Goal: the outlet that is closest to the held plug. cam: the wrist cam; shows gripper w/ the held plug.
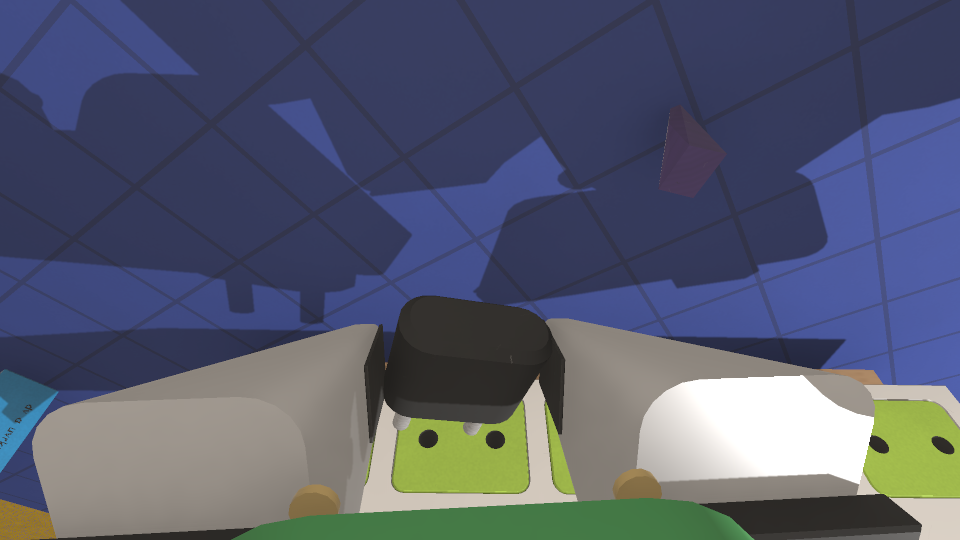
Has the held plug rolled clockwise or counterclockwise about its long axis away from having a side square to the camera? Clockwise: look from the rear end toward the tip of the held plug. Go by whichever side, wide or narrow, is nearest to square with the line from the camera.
counterclockwise
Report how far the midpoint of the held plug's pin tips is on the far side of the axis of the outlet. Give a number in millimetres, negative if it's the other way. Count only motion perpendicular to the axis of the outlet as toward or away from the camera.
-1
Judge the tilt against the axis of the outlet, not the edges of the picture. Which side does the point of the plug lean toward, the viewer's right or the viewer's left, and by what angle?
The viewer's left, 14°
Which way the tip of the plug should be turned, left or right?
It should be turned to the right.
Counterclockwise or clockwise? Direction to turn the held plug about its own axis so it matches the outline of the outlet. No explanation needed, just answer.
clockwise
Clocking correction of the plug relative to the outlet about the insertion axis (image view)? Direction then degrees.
CW 3 deg
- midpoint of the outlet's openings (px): x=461, y=439
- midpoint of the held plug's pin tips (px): x=435, y=426
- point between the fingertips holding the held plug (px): x=463, y=354
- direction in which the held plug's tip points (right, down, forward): [-0.27, 0.69, 0.68]
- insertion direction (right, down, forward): [-0.03, 0.72, 0.69]
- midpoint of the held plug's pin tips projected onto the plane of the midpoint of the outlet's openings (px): x=437, y=442
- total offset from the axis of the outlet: 7 mm
